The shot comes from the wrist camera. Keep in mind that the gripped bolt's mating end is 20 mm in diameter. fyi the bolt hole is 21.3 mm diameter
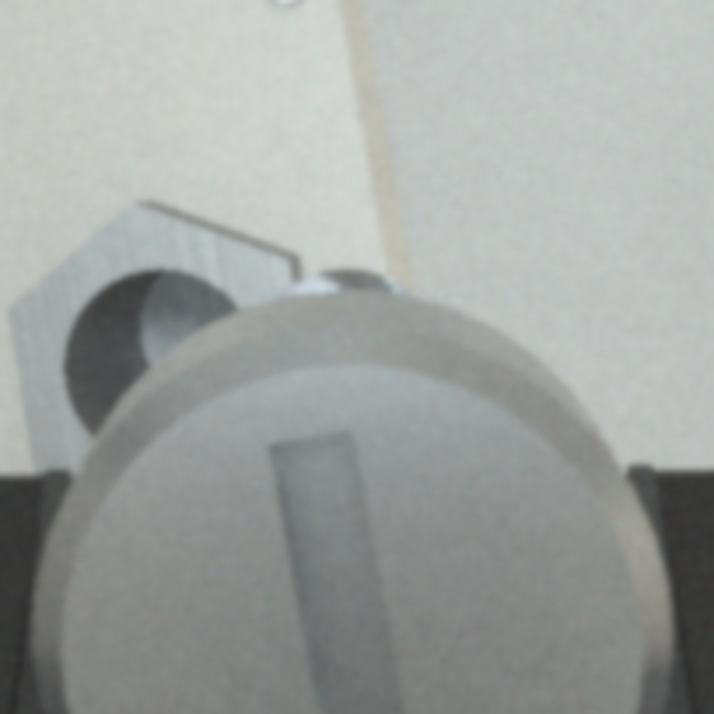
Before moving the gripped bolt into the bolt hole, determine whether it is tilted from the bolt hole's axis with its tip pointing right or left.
left

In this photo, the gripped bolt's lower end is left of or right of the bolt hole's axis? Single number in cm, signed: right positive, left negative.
+2.1

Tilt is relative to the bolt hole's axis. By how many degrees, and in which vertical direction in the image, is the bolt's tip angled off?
6° up

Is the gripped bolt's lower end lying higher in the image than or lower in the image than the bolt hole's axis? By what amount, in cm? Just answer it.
0.2 cm higher

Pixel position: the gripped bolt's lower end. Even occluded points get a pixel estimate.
[346, 361]

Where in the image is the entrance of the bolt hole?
[160, 367]

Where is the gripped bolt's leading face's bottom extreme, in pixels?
[346, 449]

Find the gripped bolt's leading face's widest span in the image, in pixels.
180

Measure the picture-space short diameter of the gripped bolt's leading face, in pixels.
176

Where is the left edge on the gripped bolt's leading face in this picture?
[256, 361]

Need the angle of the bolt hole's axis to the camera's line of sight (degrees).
11

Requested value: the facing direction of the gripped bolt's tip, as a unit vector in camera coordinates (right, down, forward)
[0.04, -0.09, 1.00]

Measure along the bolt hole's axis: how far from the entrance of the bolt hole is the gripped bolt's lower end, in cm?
Can't tell exactly when looking along the axis: probably 0 to 2.2 cm. A side view would settle it.

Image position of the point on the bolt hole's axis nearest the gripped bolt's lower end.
[143, 378]

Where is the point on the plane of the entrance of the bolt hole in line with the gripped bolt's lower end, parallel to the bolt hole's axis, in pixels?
[353, 350]
